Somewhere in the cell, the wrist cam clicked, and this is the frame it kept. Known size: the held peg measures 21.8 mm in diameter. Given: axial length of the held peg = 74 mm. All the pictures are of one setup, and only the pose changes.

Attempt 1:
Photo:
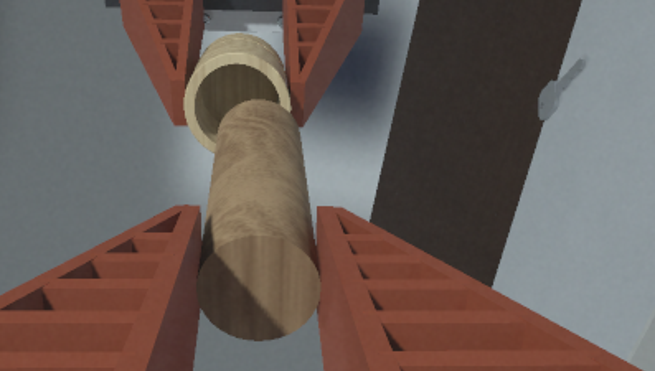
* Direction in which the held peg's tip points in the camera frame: [-0.06, -0.53, 0.85]
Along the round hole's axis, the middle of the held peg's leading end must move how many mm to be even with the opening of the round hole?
Hard to tell when looking along the axis: probably 38 to 63 mm. A side view would settle it.

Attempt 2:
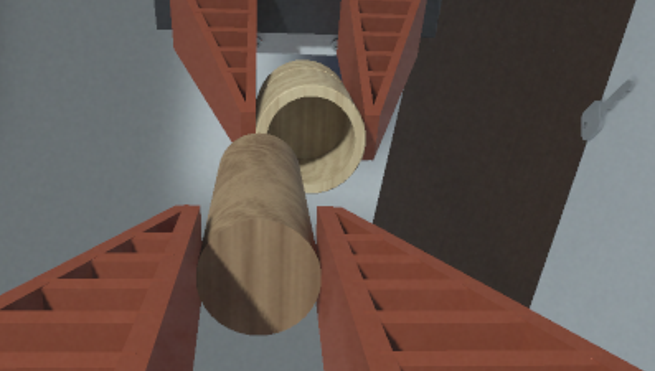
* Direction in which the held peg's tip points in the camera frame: [-0.06, -0.40, 0.92]
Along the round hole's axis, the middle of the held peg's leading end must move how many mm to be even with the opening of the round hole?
Hard to tell when looking along the axis: probably 24 to 47 mm. A side view would settle it.

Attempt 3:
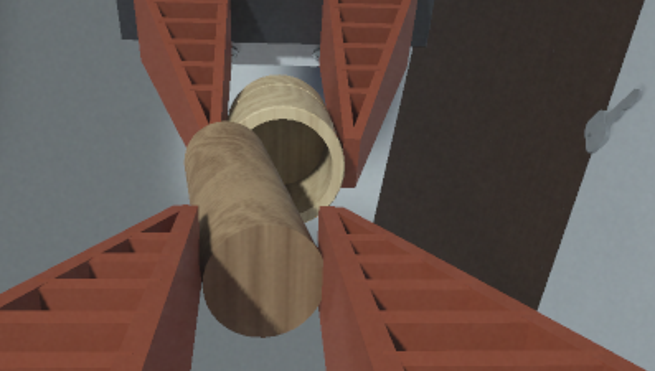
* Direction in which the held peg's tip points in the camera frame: [-0.19, -0.44, 0.88]
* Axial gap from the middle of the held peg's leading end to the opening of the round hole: 2 mm

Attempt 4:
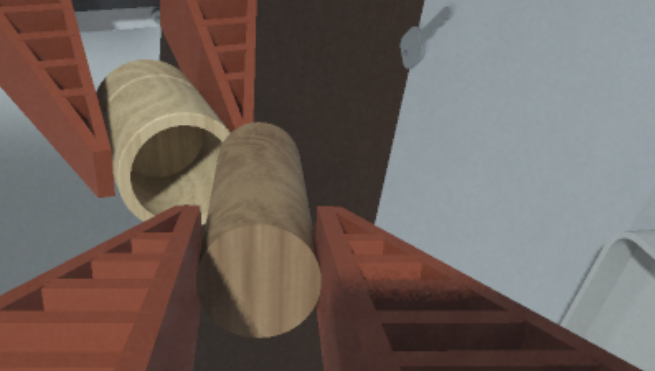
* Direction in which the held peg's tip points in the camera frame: [-0.06, -0.44, 0.90]
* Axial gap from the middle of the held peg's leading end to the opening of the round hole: 4 mm

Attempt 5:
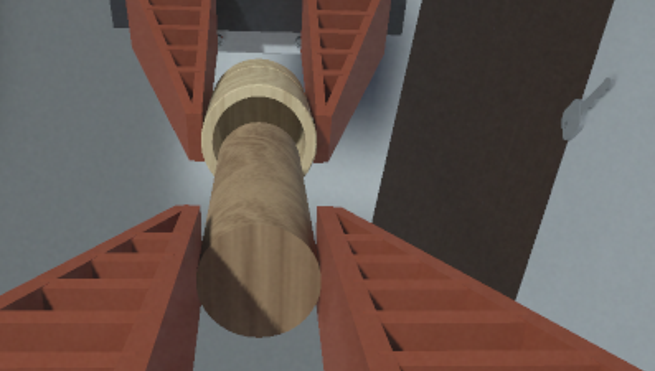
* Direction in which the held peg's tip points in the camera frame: [-0.06, -0.44, 0.90]
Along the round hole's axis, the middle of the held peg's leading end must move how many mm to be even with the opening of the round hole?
Hard to tell when looking along the axis: probably 15 to 38 mm. A side view would settle it.

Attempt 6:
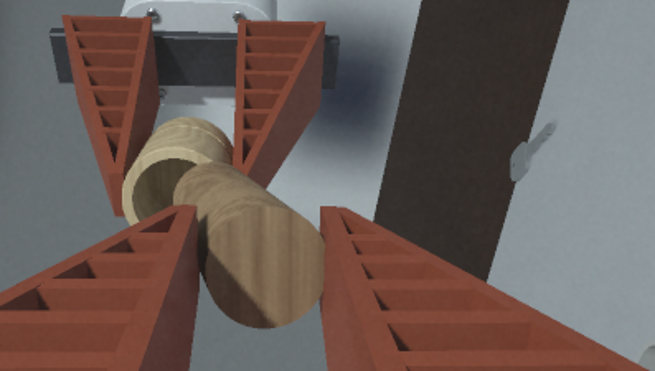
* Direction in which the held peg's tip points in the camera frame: [-0.25, -0.27, 0.93]
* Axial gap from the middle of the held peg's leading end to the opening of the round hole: 28 mm

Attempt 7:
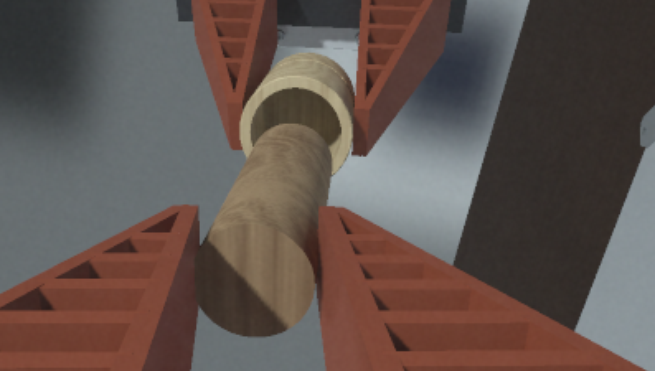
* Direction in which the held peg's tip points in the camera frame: [0.07, -0.44, 0.90]
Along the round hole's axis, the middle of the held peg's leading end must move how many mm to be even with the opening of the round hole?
Hard to tell when looking along the axis: probably 20 to 43 mm. A side view would settle it.
